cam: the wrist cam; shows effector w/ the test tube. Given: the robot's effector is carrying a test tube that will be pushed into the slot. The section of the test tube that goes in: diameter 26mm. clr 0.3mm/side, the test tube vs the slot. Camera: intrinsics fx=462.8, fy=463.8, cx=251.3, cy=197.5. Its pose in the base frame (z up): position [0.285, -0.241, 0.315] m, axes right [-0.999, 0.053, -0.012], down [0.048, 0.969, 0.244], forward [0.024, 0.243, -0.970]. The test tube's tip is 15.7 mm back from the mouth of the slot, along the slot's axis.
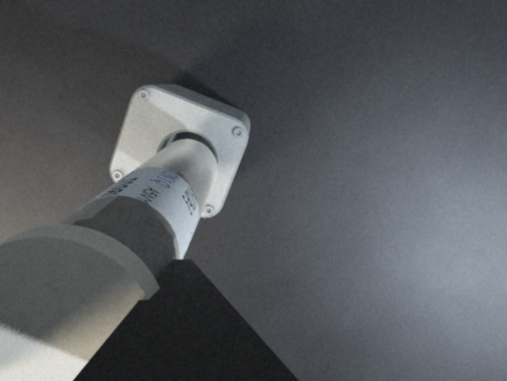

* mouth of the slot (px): (186, 160)
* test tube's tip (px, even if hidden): (187, 168)
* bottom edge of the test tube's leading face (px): (188, 195)
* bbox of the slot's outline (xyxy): [158, 131, 215, 188]
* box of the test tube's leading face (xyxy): [161, 141, 214, 195]
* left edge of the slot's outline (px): (158, 160)
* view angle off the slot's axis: 12.8°
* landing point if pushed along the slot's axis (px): (192, 162)
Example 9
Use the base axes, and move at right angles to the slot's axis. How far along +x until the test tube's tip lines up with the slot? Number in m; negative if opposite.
0.0027
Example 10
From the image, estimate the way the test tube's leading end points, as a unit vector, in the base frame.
[0.00, 0.00, -1.00]
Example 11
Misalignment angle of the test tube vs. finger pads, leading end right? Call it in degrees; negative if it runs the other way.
0.0
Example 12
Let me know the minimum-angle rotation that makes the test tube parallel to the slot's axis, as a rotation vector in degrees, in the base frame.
[0, 0, 0]
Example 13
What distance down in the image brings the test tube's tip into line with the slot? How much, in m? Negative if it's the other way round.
-0.0009
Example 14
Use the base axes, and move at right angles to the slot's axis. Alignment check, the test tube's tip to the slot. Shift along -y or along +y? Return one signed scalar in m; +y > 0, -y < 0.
-0.0011
